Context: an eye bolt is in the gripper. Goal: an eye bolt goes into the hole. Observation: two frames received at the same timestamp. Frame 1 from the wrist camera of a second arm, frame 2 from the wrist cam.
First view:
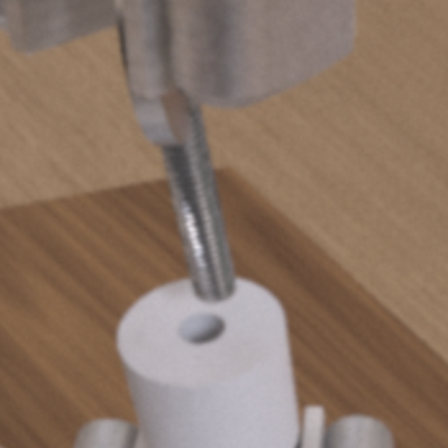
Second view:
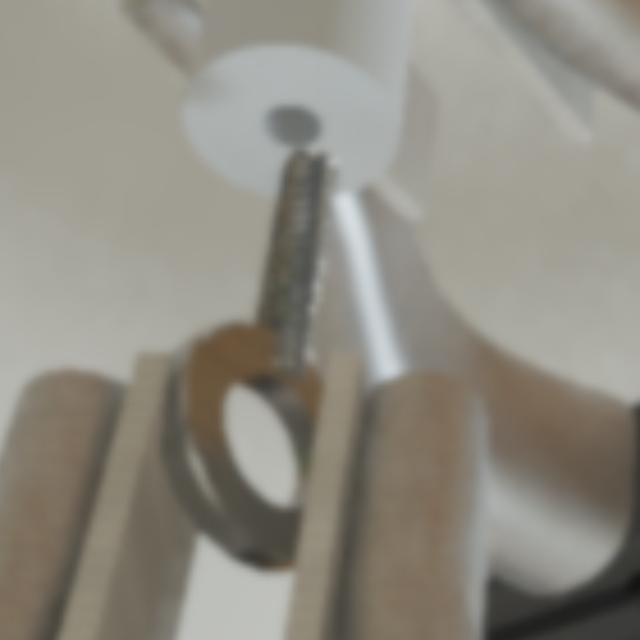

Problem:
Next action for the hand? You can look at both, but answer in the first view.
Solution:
Move the eye bolt 1.9 mm to the left and 0.9 mm further from the camera. Then slide it straight in.
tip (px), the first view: (215, 290)
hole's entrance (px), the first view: (201, 328)
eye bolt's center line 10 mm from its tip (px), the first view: (196, 199)
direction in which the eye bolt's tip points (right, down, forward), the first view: [0.02, 0.71, 0.71]
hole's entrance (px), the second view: (292, 126)
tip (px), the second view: (311, 166)
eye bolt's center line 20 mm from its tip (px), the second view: (272, 383)
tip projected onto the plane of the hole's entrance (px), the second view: (317, 118)
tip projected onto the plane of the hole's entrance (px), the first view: (223, 330)
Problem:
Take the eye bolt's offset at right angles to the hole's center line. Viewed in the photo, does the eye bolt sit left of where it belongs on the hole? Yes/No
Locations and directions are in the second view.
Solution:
No
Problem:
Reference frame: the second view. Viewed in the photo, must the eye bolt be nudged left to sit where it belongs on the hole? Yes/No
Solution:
Yes
